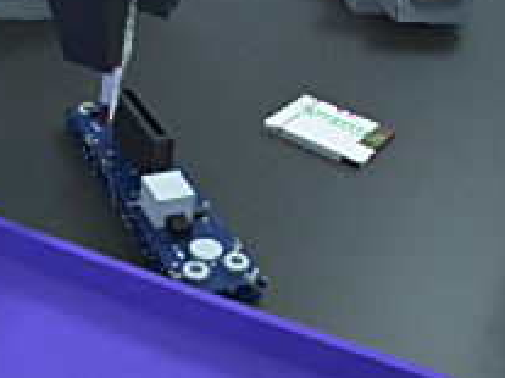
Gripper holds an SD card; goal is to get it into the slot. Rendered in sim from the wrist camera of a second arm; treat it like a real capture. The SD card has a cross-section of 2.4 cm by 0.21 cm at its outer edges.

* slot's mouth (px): (143,111)
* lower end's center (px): (114,96)
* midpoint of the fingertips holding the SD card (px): (124,35)
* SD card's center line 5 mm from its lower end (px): (116,78)
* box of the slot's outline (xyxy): [120, 88, 167, 136]
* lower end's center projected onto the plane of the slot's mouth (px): (113,131)
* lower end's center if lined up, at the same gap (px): (145,77)
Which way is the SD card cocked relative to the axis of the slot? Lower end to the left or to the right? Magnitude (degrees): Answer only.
left, 3°
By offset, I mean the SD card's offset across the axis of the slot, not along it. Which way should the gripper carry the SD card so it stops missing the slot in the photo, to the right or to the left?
It should carry it to the right.
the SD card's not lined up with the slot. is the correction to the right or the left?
to the right
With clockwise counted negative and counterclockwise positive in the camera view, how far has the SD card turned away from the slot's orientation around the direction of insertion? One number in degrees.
-31°
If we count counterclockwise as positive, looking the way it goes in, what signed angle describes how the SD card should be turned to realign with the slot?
31°
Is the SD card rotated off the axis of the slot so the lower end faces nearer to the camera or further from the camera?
further
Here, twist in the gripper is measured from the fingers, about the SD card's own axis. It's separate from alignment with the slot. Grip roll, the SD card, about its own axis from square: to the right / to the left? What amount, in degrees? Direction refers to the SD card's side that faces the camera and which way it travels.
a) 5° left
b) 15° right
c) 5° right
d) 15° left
b
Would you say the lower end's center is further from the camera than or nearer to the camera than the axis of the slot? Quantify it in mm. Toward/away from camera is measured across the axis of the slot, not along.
nearer, 10.7 mm
